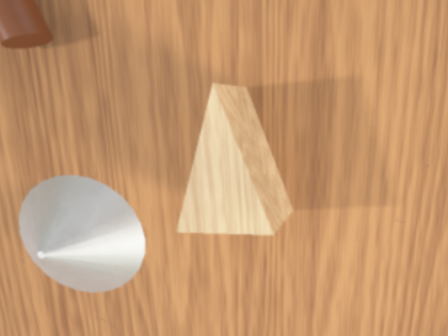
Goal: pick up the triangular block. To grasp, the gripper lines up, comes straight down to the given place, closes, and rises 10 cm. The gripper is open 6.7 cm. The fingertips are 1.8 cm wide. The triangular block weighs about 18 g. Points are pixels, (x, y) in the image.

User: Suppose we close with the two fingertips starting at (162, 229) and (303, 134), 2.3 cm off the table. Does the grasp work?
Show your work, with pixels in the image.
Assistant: Way in: clear.
The fingers overlap it by 1.2 cm from their tips.
Width at the pads: 3.7 cm
Once gripped, the pads press on it about 5° from head-on.
Weight: about 18 g
Center of mass: (237, 177), 0.5 cm horizontally from the middle of where it's gripped
The pads can hold that.
Answer: Yes
